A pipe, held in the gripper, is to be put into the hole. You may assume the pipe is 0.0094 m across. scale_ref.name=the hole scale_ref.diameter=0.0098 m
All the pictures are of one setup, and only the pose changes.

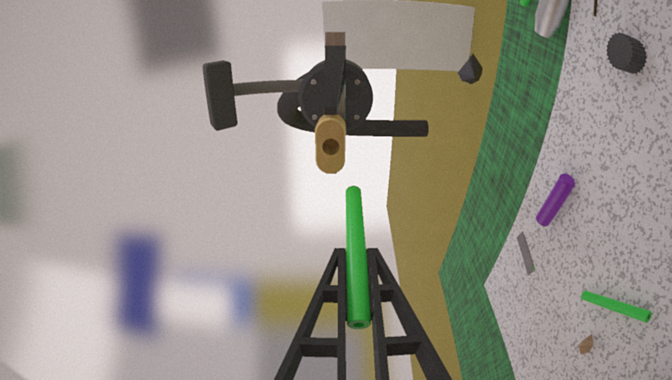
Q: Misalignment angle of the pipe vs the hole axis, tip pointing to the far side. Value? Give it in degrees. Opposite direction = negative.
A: -15.6

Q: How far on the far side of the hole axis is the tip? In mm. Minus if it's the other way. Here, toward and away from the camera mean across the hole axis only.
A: 24.3

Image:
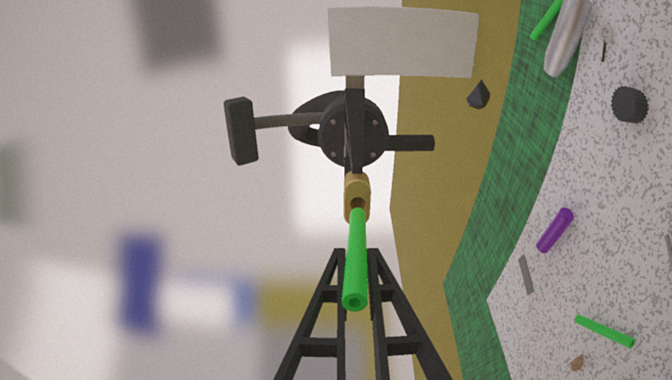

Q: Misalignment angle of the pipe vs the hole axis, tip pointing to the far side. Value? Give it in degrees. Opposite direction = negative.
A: 5.5

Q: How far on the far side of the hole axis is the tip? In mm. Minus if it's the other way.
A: 2.0
